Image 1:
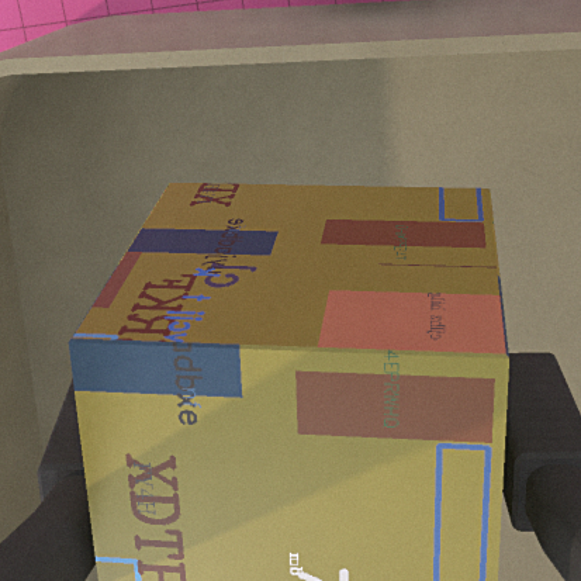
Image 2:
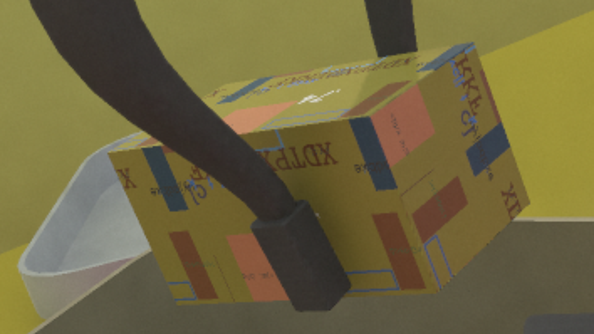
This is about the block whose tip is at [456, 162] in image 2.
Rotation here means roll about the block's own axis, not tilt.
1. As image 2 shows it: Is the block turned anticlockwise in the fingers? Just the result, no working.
No
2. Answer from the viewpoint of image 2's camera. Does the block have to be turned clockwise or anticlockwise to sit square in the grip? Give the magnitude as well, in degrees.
7° anticlockwise
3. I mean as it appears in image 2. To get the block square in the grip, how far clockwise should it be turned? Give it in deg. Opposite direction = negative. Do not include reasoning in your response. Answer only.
-7
